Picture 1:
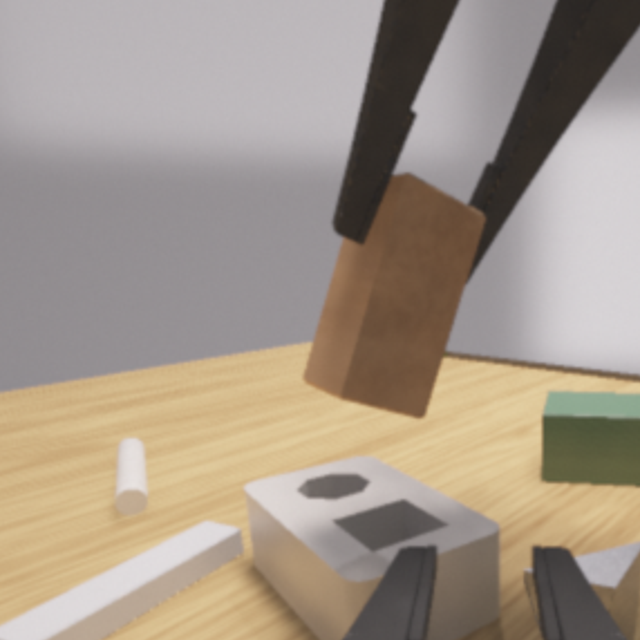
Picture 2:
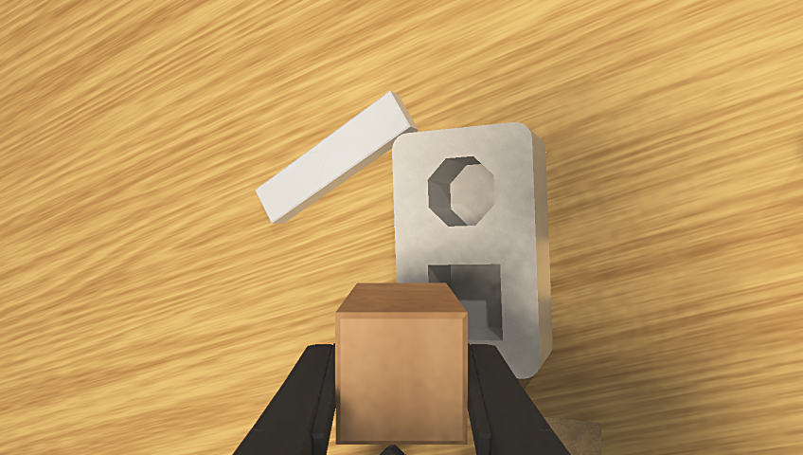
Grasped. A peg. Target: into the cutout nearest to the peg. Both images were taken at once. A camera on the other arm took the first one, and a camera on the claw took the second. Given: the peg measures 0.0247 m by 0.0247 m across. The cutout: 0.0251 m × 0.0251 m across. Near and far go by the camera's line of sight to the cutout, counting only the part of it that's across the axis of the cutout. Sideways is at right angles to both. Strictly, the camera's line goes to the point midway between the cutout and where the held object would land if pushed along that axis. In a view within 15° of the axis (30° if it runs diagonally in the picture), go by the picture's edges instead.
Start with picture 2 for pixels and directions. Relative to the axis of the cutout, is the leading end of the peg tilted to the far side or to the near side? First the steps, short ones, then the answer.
Leading end at [401, 326]
50 mm back along its center line: [401, 372]
If it were straight, that would be at [307, 367]
The difference has a component of 75.7 px to the near side
At about 4.45 px/mm, that's 75.7 / 4.45 = 17.0 mm
Its back end leans asin(17.0 / 50) = 20° that way, so its leading end points to the far side
So: far side

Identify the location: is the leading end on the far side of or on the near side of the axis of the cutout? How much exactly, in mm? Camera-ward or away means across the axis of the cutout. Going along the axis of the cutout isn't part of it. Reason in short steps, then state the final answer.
Picture 2: leading end at [401, 326], cutout at [464, 302]
Picture 1: leading end at [362, 401], cutout at [389, 522]
Let g be the gap along the axis, d the offset away from picture 2's camera, and s the offset downward in picture 2
s ≈ -0.9 mm
In picture 2 it looks 18.9 mm out along the axis: 0.3 g + 0.95 d + 0.01 s = 18.9
In picture 1 it looks 32.2 mm out along the axis: 0.9 g - 0.34 d - 0.26 s = 32.2
Solving: g = 38.5 mm, d = 7.8 mm
So: 7.8 mm to the far side

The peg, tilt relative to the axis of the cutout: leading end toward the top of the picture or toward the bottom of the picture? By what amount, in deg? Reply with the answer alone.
9° up
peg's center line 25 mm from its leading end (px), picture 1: [389, 310]
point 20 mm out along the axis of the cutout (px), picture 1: [385, 458]
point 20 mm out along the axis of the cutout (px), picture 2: [446, 310]
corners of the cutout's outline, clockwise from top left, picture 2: [427, 264], [500, 264], [502, 341], [430, 338]
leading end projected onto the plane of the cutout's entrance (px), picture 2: [443, 308]
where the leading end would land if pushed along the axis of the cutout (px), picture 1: [371, 532]

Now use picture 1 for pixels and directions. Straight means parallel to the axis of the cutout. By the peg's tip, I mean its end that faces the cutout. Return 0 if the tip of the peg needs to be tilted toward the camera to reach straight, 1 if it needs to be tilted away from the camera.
1
